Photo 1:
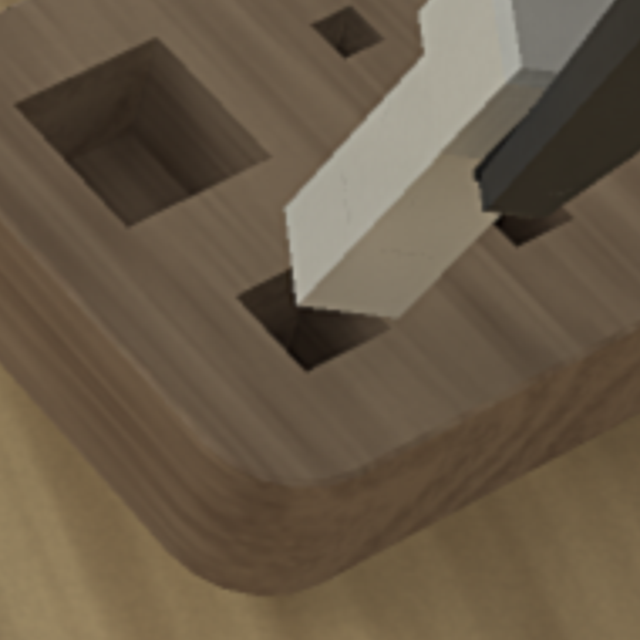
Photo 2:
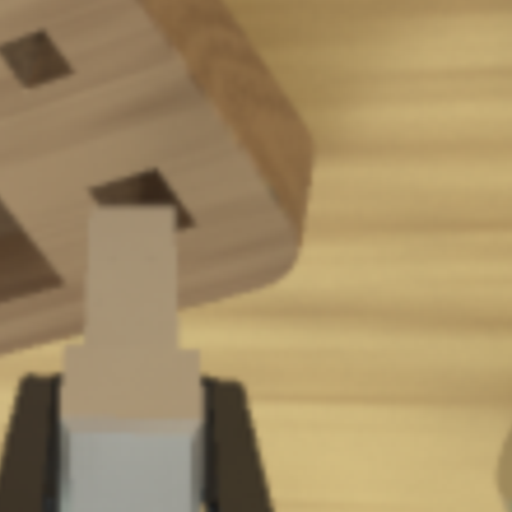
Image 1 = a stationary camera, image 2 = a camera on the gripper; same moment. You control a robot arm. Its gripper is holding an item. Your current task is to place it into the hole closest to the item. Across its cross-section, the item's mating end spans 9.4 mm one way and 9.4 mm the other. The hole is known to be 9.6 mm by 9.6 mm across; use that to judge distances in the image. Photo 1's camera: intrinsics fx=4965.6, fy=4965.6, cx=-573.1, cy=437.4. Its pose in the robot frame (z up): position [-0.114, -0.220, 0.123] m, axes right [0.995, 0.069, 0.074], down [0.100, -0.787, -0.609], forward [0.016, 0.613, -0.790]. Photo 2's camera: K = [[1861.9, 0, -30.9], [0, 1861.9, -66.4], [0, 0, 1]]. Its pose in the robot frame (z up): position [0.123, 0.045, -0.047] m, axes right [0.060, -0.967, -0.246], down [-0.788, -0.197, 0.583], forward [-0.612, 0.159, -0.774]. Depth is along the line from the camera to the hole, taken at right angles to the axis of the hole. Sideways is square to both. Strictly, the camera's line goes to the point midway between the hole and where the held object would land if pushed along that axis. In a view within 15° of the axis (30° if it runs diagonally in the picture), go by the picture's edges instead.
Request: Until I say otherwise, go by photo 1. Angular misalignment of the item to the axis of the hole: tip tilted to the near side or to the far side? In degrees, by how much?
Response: Far side, 4 degrees
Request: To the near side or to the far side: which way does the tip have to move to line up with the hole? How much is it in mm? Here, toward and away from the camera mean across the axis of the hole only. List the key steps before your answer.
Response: Photo 1: tip at [339, 265], hole at [313, 312]
Photo 2: tip at [132, 241], hole at [142, 207]
Let g be the gap along the axis, d the offset away from photo 1's camera, and s the offset to the right in photo 1
s ≈ 0.8 mm
In photo 1 it looks 4.5 mm out along the axis: 0.66 g + 0.75 d = 4.5
In photo 2 it looks -0.2 mm across the axis (right is positive): -0.97 d + 0.23 s = -0.2
Solving: g = 6.4 mm, d = 0.4 mm
=> Near side, 0.4 mm
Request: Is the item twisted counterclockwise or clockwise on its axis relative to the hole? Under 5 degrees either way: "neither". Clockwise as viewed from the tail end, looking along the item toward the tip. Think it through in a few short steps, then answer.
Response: Across its tip, its midline runs from [289, 258] to [389, 271]
Matched to the hole, that would run from [298, 283] to [379, 247]
So it's rolled about 30° clockwise
=> Clockwise
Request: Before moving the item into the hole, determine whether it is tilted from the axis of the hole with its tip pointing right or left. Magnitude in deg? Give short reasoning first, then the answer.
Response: Tip at [339, 265]
30 mm back along its center line: [510, 84]
If it were straight, that would be at [421, 25]
The difference has a component of 102.9 px right
At about 12.77 px/mm, that's 102.9 / 12.77 = 8.1 mm
Its tail end leans asin(8.1 / 30) = 16° that way, so its tip points left
=> Left, 16 degrees
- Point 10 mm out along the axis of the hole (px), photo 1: [339, 237]
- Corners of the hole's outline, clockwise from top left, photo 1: [234, 296], [320, 253], [392, 328], [305, 373]
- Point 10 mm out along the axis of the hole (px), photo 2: [126, 269]
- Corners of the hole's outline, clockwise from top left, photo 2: [85, 189], [156, 167], [198, 225], [127, 245]
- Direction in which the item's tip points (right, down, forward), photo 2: [0.08, -0.40, 0.91]
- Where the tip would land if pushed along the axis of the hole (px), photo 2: [141, 202]
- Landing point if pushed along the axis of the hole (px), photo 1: [323, 312]
